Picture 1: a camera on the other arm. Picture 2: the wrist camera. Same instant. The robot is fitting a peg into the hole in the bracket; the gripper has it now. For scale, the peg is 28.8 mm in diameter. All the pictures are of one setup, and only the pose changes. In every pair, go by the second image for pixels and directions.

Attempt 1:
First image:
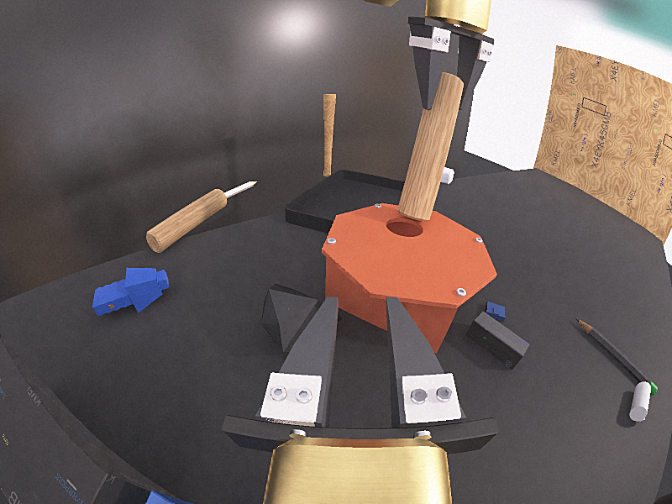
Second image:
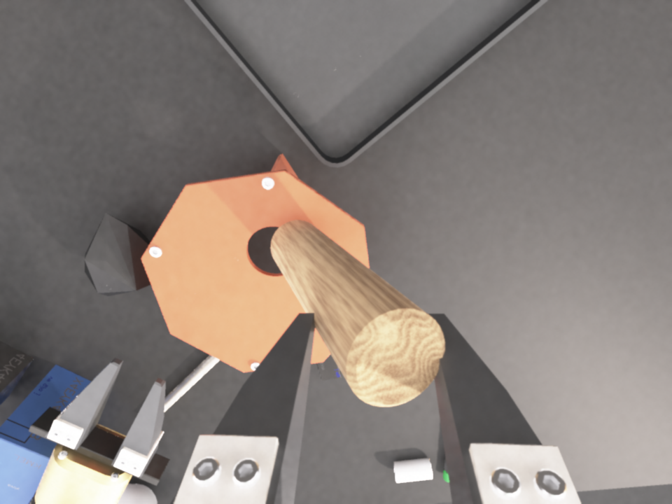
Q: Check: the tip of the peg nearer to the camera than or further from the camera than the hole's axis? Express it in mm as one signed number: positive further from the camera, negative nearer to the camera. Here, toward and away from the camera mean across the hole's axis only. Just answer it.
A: -9
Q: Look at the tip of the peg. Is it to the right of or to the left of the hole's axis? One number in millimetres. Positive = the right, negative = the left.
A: 11
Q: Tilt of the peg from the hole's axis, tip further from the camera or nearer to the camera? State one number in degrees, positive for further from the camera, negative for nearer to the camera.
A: 13.0
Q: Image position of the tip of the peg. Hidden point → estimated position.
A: (296, 245)
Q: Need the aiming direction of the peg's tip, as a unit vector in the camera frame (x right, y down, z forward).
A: [-0.31, -0.26, 0.92]

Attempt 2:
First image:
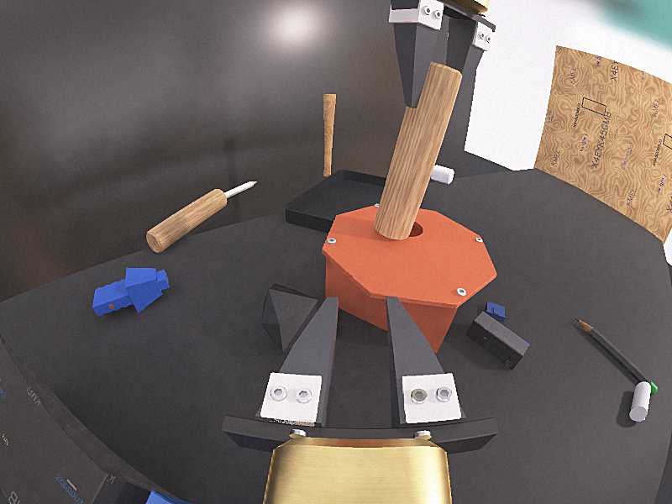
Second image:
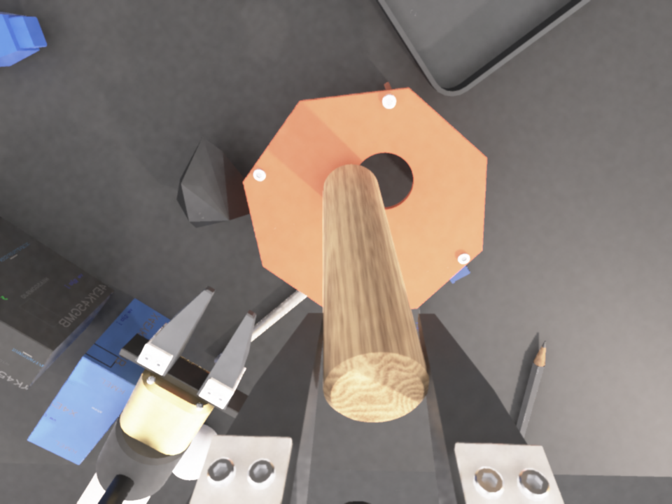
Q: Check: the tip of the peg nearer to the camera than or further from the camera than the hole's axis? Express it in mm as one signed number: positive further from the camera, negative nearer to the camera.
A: 3
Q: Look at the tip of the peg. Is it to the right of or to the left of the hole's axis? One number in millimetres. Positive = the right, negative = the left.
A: -17
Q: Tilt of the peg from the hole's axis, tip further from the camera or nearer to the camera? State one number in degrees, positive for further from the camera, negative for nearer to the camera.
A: -6.6
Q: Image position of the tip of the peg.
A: (350, 188)
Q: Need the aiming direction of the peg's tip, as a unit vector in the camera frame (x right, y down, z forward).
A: [-0.03, -0.57, 0.82]
